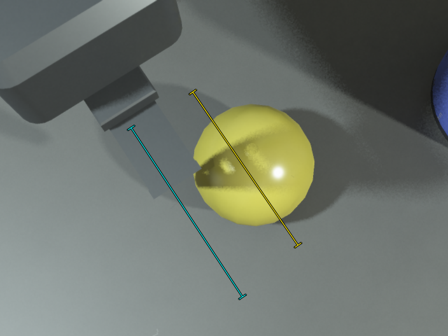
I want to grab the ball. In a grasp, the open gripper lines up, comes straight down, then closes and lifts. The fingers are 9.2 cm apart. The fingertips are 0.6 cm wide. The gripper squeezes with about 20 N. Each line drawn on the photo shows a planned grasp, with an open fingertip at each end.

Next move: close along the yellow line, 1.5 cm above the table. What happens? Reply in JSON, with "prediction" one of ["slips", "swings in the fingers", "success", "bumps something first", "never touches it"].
{"prediction": "success"}
